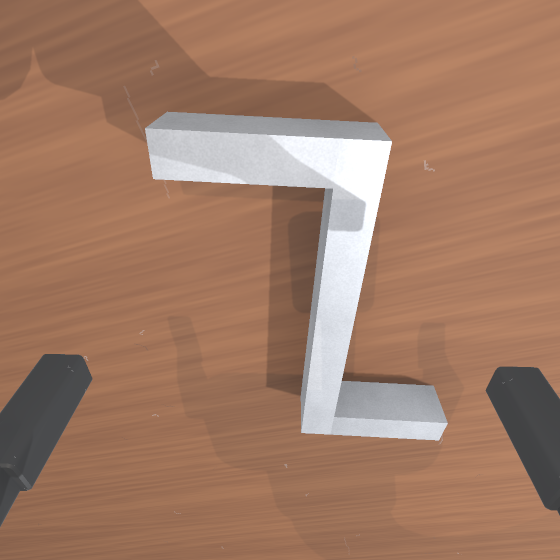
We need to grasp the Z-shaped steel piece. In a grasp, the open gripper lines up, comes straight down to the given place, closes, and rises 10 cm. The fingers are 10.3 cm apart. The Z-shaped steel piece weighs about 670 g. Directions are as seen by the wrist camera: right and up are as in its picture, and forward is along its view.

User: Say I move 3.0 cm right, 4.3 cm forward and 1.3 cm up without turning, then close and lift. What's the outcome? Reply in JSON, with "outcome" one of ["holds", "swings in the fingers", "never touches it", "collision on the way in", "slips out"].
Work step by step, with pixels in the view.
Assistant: Open fingertips: (229, 306) and (505, 313)
Their height above the table: 2.5 cm
Way in: clear.
Between the pads: nothing. They close 0.2 cm short of it.
Answer: {"outcome": "never touches it"}

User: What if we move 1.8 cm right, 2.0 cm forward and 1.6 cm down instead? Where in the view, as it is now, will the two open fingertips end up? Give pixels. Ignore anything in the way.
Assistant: (179, 404) and (512, 414)

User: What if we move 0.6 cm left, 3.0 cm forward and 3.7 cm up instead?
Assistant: (115, 238) and (419, 244)
